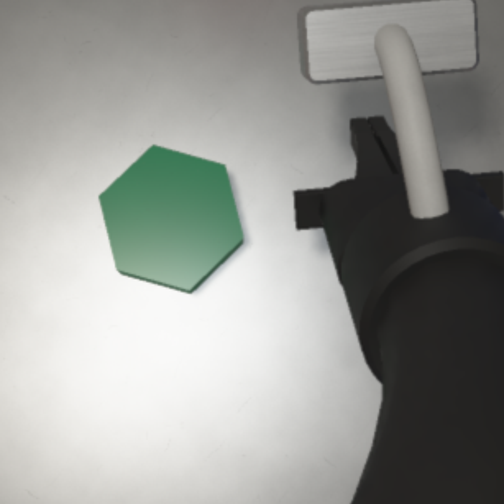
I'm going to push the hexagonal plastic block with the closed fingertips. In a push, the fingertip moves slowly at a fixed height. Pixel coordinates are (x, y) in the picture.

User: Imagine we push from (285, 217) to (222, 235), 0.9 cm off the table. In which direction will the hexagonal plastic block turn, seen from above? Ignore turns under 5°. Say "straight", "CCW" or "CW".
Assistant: CW
